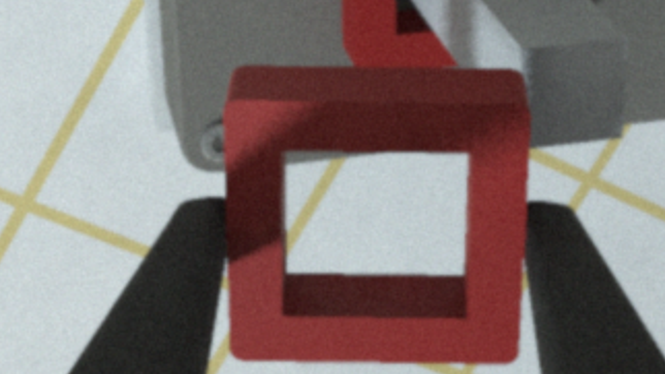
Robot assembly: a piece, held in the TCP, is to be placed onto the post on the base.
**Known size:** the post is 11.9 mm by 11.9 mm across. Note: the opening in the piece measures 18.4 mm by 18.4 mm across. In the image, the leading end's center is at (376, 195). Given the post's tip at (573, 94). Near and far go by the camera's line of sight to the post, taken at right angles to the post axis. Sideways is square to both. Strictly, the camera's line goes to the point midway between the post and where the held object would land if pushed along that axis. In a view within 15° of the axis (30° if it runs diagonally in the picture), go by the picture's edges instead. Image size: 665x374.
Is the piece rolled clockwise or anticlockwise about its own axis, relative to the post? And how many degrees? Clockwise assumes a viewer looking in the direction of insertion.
1° clockwise
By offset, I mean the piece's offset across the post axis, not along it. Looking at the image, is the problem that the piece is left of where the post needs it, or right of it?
It's left of it.
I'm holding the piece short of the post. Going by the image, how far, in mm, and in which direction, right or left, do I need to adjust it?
23 mm, right
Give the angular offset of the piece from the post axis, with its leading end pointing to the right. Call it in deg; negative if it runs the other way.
12
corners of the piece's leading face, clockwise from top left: (230, 63), (525, 67), (512, 319), (236, 315)
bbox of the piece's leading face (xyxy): [230, 63, 525, 319]
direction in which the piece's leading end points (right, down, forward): [0.00, -0.38, 0.92]
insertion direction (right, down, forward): [-0.24, -0.36, 0.90]
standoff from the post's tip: 7 mm
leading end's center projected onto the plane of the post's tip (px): (361, 166)
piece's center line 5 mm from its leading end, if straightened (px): (388, 218)
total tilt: 14°
